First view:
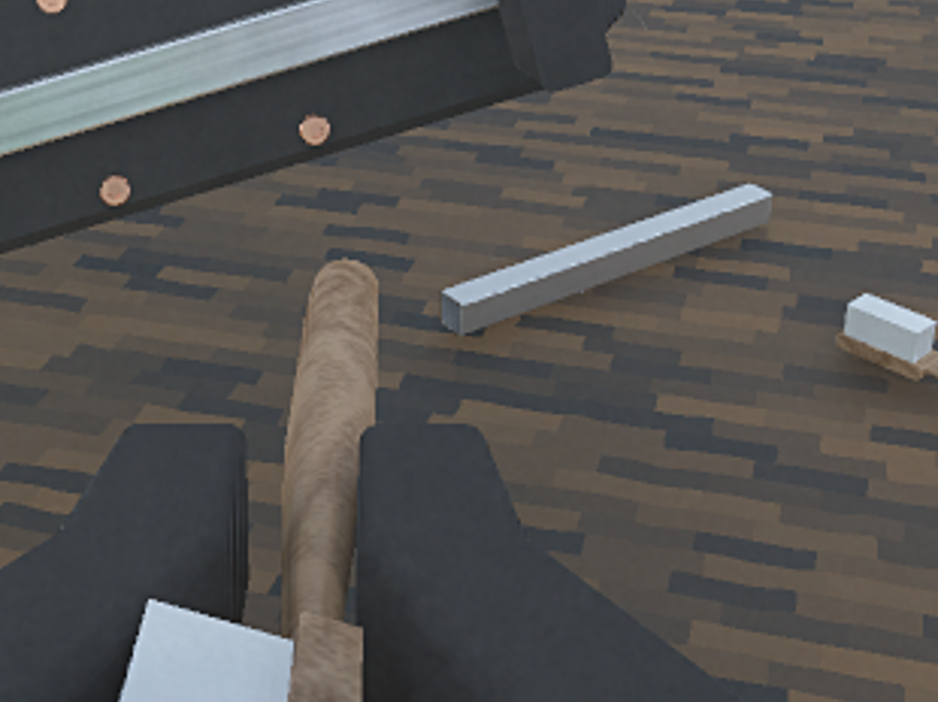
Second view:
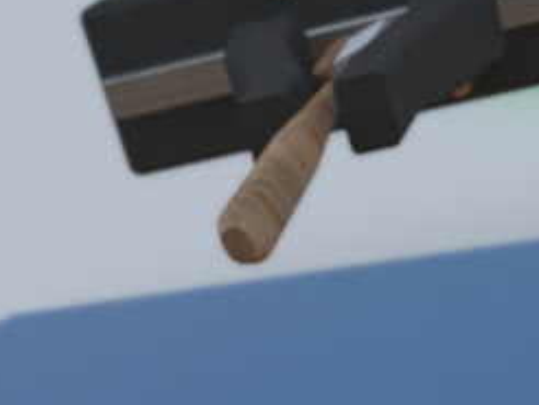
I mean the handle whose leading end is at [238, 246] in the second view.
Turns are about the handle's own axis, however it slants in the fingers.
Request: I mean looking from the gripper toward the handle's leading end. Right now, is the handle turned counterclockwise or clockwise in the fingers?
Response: Clockwise
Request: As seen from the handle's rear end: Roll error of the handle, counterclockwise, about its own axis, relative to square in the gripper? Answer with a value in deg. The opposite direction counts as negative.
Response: -17.7
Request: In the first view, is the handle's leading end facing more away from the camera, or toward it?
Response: Away
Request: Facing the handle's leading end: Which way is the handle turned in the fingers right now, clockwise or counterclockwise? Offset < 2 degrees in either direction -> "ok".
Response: Counterclockwise
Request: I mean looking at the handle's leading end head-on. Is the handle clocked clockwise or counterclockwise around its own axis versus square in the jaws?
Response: Counterclockwise
